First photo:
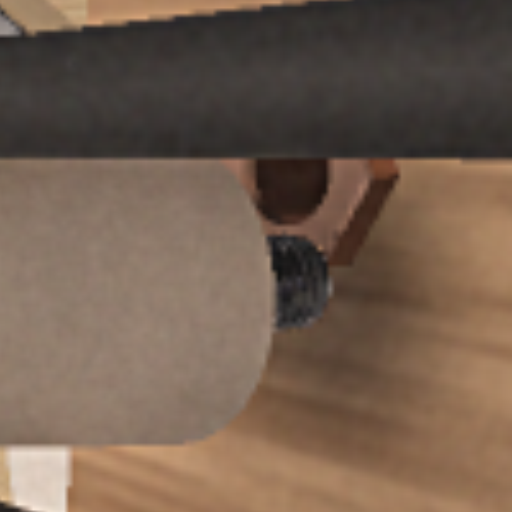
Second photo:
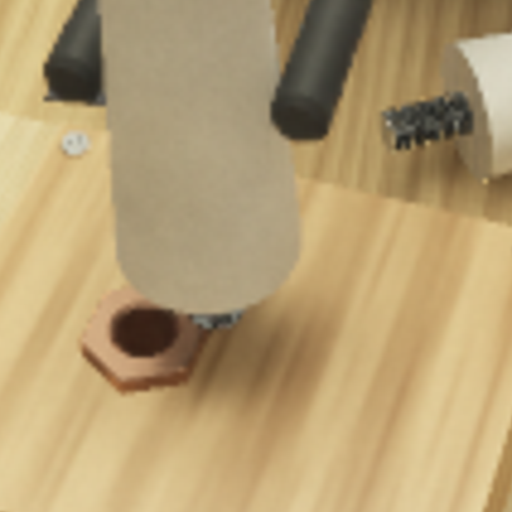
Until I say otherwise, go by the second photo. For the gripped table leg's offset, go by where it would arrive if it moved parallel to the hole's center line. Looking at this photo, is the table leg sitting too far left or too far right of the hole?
It's sitting too far right.
